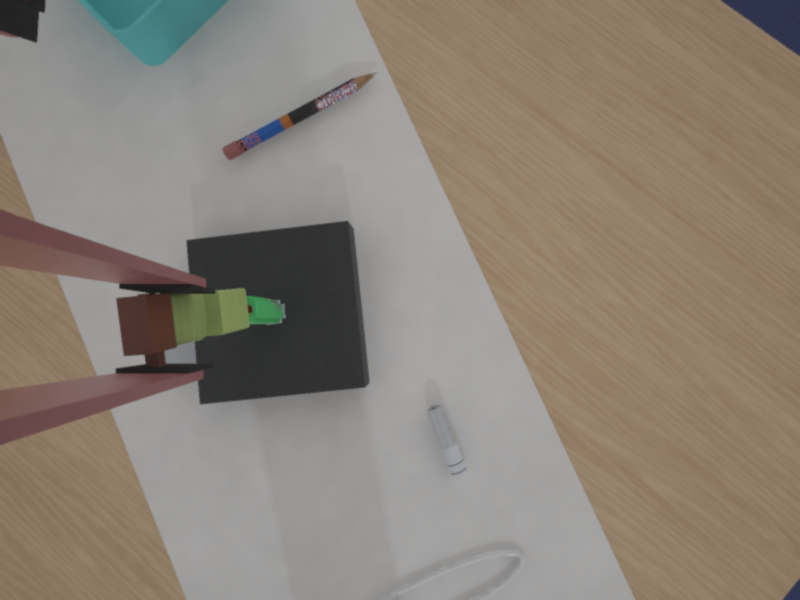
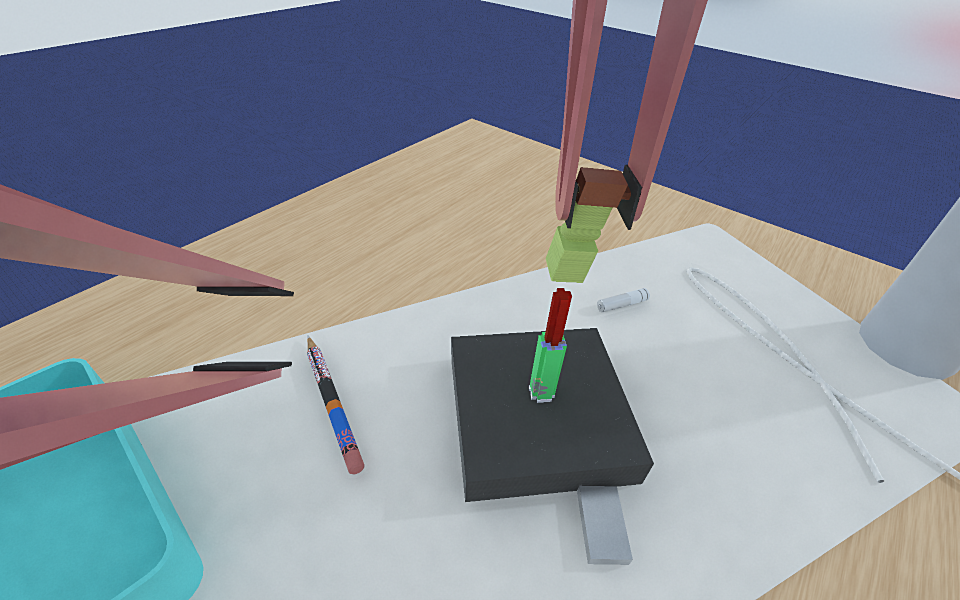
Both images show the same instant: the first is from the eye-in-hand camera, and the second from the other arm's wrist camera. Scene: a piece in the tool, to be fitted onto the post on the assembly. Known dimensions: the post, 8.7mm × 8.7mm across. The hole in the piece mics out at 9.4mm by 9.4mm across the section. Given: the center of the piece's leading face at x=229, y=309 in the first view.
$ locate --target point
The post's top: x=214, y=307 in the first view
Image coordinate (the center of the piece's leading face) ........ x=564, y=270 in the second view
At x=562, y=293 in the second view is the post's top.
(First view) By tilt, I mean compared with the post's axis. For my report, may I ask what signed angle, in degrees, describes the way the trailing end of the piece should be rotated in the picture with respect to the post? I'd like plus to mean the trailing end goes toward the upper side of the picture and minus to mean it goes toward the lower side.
+7°
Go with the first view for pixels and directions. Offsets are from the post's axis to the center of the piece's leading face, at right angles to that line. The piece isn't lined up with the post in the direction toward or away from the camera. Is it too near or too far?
Too near
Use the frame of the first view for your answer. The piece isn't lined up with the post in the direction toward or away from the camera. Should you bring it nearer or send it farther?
Farther
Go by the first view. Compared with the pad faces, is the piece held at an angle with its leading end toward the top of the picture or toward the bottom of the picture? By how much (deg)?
8° up
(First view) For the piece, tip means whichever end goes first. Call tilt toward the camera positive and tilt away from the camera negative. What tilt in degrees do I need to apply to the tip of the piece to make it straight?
-6°
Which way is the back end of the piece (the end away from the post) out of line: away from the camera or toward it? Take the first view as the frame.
Away from the camera
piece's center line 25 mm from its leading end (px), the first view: x=193, y=315
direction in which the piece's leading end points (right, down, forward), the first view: [0.16, -0.07, 0.98]
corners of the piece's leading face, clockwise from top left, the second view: x=544, y=257, x=576, y=259, x=583, y=283, x=551, y=281
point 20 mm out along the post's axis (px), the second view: x=569, y=261
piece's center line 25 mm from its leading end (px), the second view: x=580, y=232
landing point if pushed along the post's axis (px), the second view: x=561, y=281
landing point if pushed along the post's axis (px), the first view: x=236, y=310
